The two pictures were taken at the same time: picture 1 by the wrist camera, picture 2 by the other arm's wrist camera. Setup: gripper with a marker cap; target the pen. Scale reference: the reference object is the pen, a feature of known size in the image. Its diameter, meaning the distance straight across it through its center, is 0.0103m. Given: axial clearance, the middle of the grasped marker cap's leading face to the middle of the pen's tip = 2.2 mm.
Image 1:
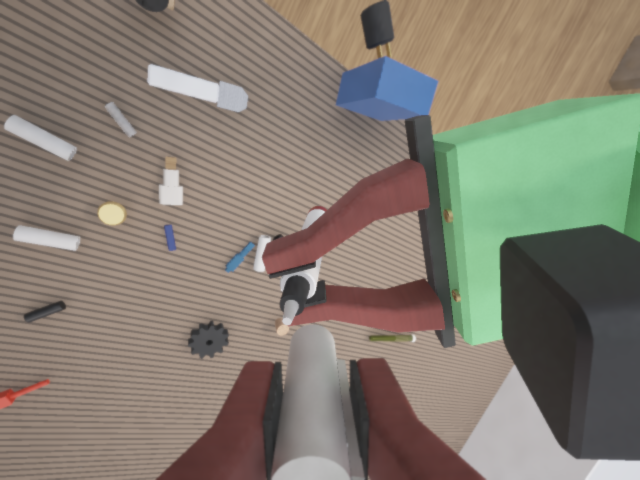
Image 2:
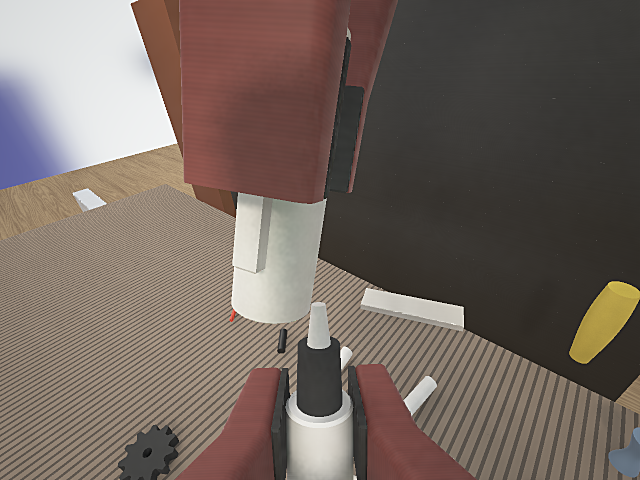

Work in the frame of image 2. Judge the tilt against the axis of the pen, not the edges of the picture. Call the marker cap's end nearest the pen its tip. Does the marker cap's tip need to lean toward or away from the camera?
It needs to lean toward the camera.

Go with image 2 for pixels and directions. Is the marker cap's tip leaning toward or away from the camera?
It's leaning away from the camera.

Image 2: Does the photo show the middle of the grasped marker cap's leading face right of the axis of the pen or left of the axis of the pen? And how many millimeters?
Left, 9.6 mm

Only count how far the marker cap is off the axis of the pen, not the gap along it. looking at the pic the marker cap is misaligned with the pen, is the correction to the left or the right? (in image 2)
to the right

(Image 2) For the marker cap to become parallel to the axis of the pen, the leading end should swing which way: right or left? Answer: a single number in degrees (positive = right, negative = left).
8

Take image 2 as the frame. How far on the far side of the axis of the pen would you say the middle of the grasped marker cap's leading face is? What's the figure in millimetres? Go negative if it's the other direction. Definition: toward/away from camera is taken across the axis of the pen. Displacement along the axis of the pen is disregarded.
-6.0

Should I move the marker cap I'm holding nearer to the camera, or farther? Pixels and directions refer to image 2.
I should move it farther.
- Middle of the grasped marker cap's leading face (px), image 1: (312, 344)
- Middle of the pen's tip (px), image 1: (287, 321)
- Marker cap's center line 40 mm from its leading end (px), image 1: (311, 455)
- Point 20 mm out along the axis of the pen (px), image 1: (272, 368)
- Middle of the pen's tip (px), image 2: (318, 304)
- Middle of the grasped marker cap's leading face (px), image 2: (271, 304)
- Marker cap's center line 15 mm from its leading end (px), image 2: (280, 228)
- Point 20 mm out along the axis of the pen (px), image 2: (317, 211)
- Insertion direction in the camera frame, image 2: [0.01, 1.00, 0.08]
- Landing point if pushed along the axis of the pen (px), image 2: (271, 315)
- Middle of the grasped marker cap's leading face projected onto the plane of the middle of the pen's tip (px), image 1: (313, 339)

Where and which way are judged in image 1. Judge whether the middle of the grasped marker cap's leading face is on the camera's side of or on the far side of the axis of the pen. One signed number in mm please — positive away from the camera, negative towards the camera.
5.1

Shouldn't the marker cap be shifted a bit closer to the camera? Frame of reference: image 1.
Yes
